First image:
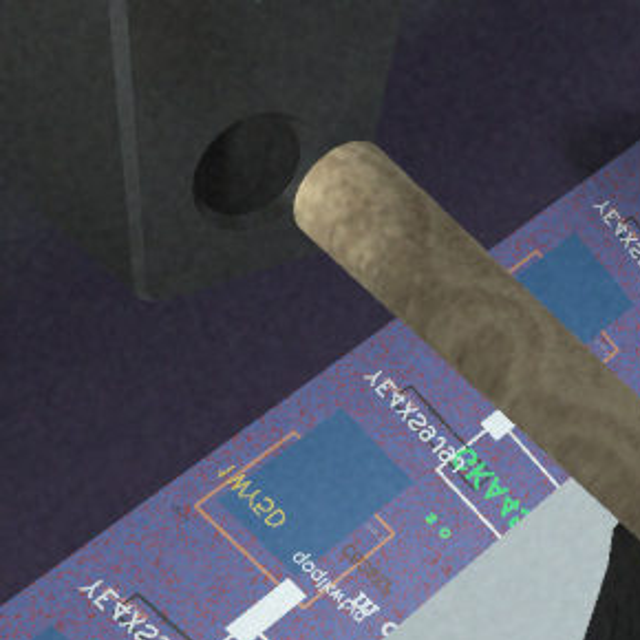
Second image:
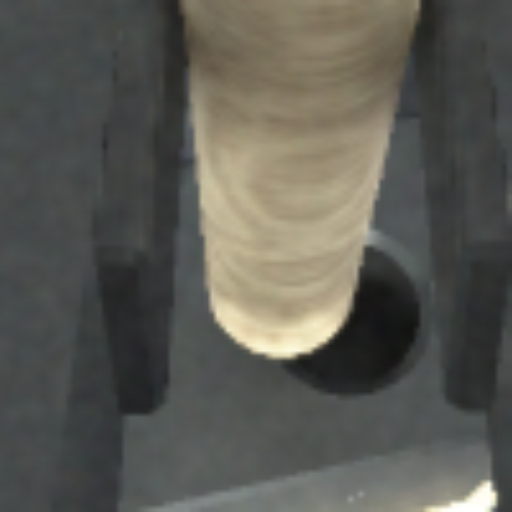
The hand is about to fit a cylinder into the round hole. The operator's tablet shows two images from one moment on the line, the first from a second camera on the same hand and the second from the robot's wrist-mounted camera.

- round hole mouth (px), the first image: (258, 174)
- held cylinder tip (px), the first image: (341, 190)
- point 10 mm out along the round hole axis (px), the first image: (326, 236)
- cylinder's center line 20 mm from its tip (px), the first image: (478, 317)
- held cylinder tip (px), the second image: (281, 282)
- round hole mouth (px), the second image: (348, 308)
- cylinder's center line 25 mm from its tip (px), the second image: (287, 189)
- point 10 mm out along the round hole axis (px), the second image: (352, 281)
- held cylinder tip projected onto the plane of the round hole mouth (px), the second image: (281, 308)
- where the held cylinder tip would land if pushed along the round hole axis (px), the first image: (273, 126)
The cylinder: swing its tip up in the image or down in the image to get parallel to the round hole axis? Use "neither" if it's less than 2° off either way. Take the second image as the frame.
neither
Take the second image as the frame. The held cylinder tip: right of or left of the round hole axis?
left
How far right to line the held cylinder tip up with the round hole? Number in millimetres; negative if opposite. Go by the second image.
6.2
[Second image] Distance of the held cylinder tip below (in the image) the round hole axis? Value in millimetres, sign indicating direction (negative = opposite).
0.0
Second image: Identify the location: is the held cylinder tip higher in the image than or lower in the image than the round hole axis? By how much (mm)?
0.0 mm
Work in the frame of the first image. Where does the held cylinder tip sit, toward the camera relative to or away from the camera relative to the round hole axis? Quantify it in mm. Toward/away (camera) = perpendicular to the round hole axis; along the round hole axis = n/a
3.4 mm toward
